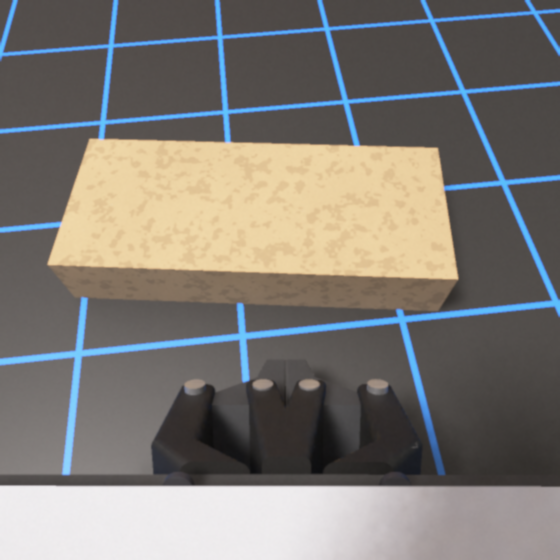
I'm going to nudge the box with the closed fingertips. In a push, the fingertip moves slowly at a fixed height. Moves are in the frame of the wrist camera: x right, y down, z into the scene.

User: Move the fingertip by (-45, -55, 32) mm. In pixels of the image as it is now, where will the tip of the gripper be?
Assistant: (150, 207)

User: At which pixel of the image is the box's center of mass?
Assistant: (257, 222)

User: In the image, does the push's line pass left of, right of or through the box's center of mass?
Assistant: Left of it

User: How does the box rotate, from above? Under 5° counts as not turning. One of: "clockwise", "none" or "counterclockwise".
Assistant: clockwise
